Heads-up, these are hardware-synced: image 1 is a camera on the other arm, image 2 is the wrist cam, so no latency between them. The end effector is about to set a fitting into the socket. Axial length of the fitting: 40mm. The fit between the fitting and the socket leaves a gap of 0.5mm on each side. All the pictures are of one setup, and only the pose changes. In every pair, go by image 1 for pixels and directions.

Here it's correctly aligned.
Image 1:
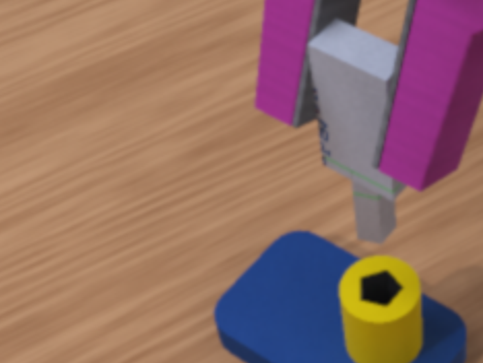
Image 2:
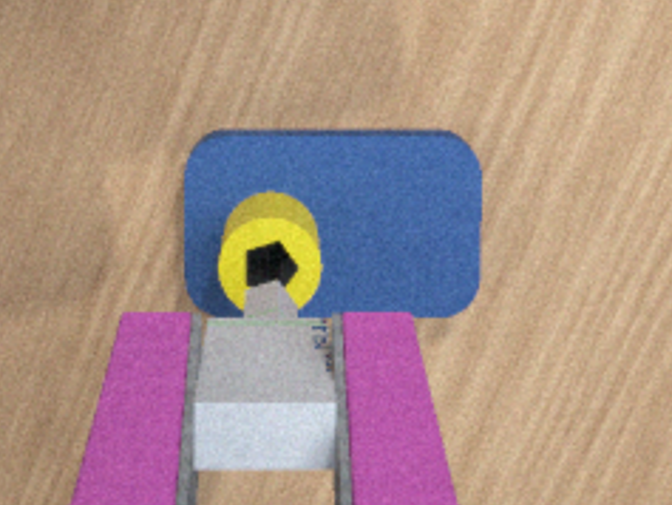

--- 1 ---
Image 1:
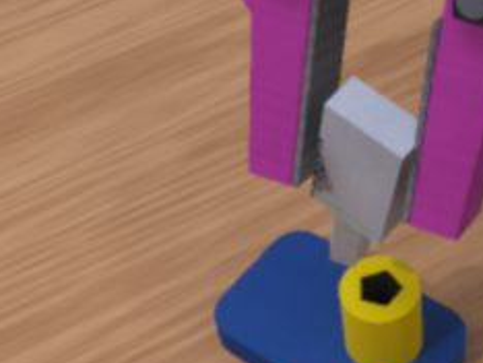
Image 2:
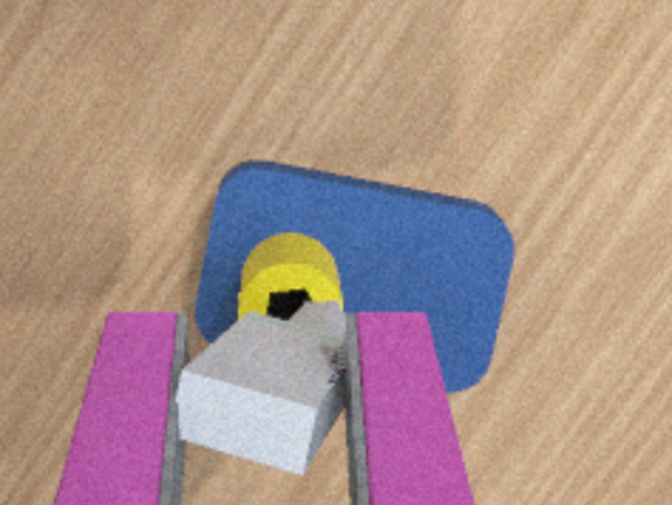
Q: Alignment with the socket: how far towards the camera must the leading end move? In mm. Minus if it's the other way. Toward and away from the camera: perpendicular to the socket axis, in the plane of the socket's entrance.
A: -0.3
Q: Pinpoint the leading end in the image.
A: (347, 250)
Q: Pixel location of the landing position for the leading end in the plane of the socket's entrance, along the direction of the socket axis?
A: (351, 292)
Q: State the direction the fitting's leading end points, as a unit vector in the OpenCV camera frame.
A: [-0.14, 0.57, 0.81]

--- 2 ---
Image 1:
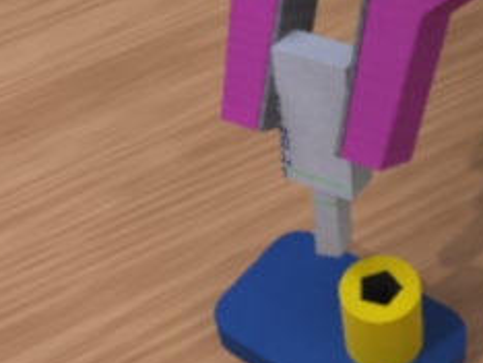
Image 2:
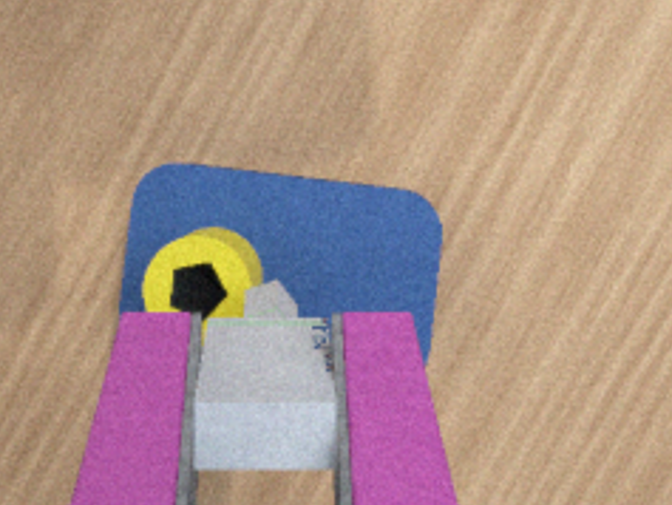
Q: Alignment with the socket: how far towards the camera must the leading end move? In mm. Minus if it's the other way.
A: 6.4
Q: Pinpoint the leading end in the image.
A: (332, 245)
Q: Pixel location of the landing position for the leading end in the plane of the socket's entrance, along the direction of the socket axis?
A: (334, 263)
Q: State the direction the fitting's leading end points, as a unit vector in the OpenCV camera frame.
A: [0.02, 0.83, 0.55]

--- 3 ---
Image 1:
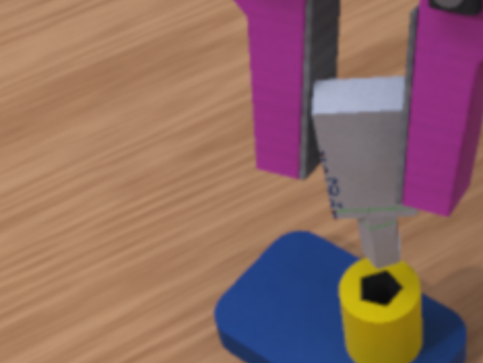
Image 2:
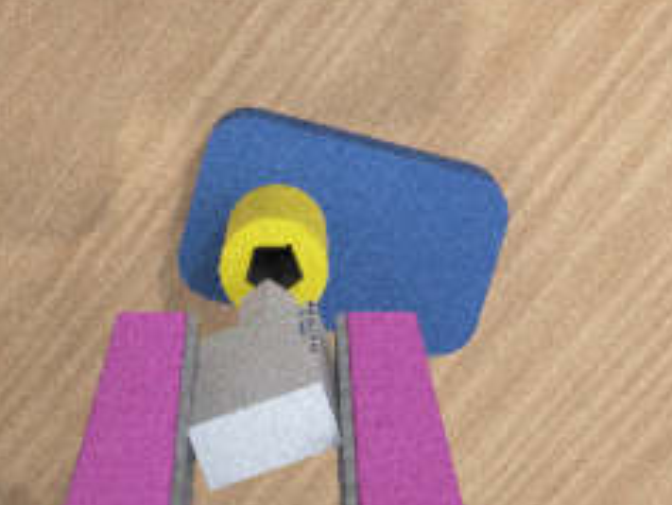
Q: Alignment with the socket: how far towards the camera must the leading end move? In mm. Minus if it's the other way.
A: 1.4
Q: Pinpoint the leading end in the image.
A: (383, 253)
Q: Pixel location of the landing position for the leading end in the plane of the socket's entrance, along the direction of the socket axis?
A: (385, 281)
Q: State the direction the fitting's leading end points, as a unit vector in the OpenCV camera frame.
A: [0.08, 0.67, 0.74]

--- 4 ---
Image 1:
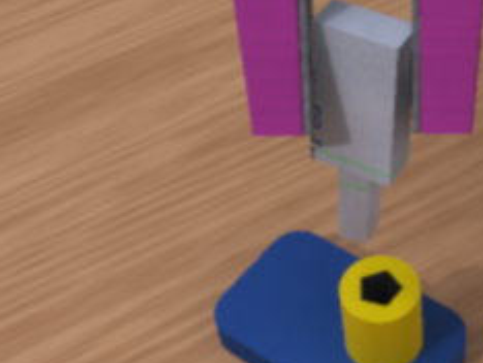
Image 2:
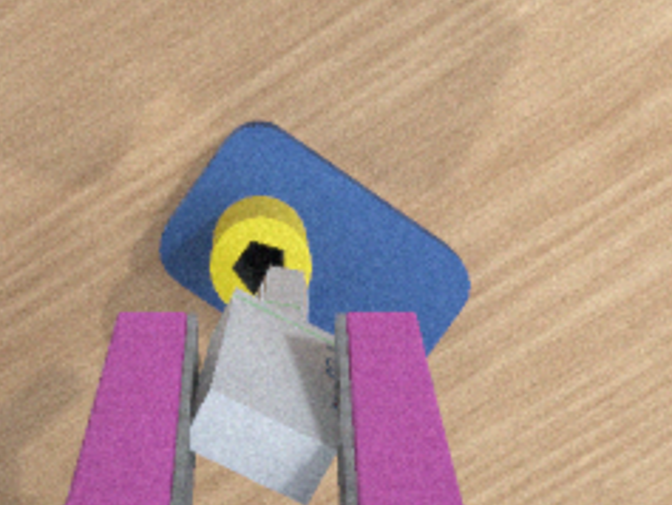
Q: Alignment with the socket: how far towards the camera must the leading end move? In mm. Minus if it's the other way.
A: -1.9
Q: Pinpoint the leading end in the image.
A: (356, 228)
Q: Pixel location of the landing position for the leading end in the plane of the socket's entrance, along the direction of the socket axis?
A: (363, 298)
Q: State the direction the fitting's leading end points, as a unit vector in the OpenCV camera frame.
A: [-0.05, 0.79, 0.62]
